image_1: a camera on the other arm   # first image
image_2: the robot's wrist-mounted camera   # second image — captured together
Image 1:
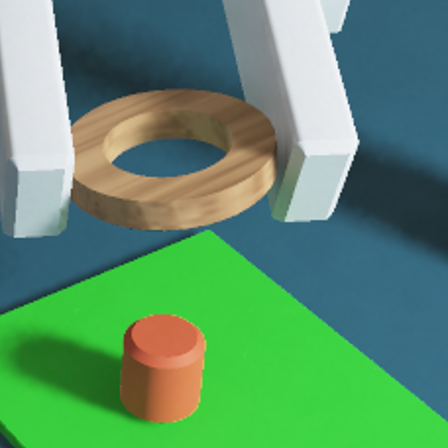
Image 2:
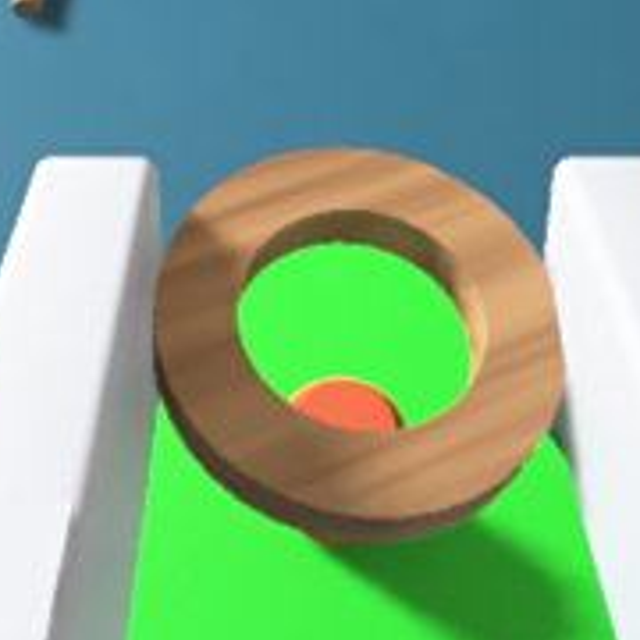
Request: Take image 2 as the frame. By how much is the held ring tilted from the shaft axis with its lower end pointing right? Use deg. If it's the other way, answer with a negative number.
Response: -7.2
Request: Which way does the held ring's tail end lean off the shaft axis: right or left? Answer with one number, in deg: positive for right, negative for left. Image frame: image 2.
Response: 7.2
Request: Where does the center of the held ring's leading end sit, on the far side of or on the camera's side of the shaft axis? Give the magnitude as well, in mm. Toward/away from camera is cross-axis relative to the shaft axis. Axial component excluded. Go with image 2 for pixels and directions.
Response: 8.1 mm to the camera's side
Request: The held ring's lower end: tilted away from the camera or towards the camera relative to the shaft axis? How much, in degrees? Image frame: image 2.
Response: 3.0 deg away
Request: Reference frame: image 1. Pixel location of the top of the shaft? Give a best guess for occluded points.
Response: [164, 335]
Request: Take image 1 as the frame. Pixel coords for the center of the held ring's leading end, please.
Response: [169, 171]
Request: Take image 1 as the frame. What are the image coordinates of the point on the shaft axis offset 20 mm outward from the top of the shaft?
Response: [172, 244]
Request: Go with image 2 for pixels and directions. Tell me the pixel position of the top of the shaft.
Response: [343, 428]
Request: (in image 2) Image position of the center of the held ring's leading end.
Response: [352, 345]
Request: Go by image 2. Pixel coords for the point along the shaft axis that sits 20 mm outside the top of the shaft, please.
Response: [349, 327]
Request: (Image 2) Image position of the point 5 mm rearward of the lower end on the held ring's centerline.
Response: [361, 317]
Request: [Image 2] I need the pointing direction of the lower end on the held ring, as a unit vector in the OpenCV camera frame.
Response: [-0.12, 0.64, 0.76]
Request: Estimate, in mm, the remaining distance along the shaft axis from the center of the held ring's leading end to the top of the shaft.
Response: 29.3 mm
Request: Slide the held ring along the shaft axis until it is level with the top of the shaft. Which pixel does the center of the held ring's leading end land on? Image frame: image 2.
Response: [341, 497]
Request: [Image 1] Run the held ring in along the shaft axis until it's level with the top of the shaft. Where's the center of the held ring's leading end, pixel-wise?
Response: [159, 305]
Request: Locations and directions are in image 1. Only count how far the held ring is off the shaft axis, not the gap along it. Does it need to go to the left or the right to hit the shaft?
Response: right
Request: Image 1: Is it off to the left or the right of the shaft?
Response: left
